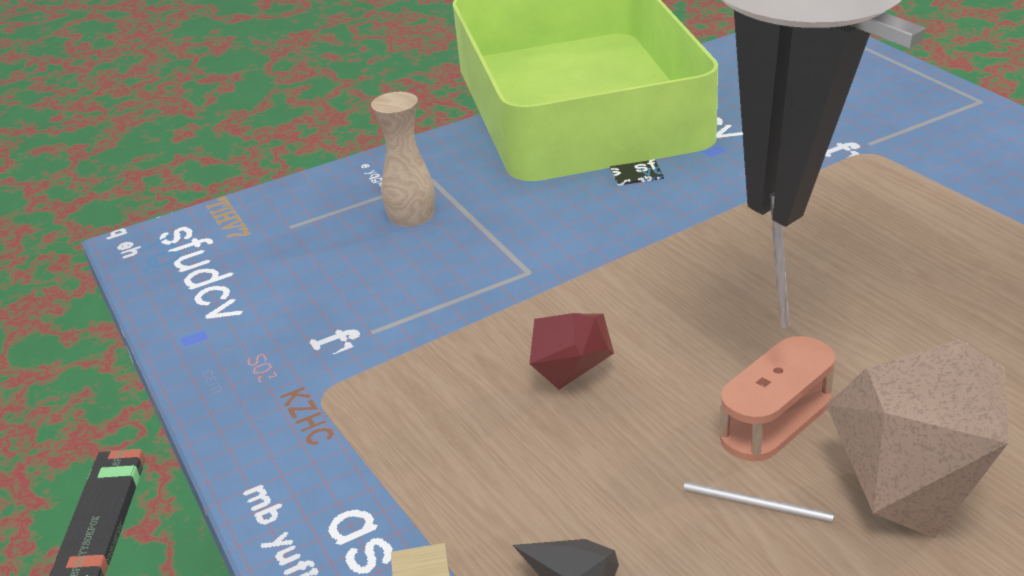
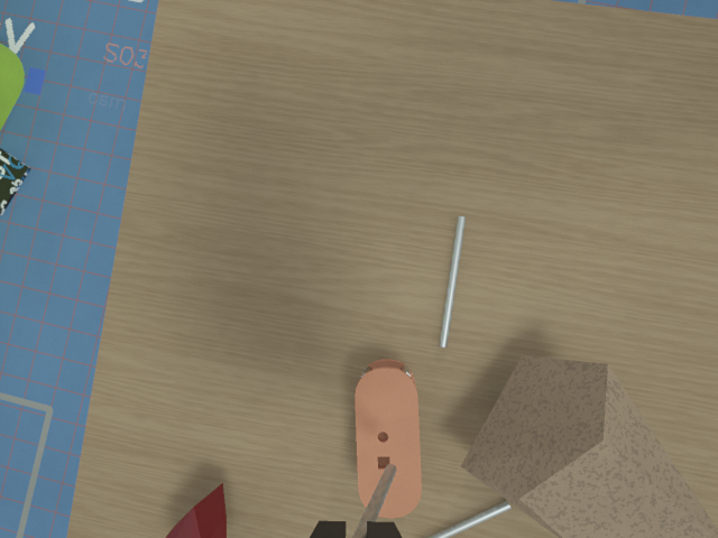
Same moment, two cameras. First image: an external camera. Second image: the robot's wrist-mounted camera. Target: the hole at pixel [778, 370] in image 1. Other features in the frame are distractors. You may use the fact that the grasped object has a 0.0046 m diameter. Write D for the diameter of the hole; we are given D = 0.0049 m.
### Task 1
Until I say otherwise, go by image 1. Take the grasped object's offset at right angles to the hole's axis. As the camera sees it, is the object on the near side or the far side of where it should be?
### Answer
the near side
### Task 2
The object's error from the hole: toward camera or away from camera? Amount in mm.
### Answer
Toward camera, 5.2 mm.
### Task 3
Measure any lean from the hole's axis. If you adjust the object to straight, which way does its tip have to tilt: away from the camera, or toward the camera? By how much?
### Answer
Away from the camera, 5 degrees
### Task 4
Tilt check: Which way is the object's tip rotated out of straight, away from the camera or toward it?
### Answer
The tip is rotated 5° toward the camera.
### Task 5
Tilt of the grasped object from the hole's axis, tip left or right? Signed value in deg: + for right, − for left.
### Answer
+7
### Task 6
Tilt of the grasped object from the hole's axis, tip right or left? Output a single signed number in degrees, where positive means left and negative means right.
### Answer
-7
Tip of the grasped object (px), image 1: [784, 325]
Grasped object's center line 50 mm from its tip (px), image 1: [777, 231]
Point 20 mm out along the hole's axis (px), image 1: [780, 338]
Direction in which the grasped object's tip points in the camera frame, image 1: [0.17, 0.87, 0.47]
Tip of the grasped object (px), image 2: [391, 469]
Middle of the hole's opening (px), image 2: [382, 437]
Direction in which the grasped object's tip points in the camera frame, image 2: [0.22, 0.04, 0.97]
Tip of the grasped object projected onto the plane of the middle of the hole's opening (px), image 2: [392, 444]
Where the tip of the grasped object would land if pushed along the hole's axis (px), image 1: [781, 377]
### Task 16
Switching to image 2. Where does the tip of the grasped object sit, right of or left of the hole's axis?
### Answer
Right
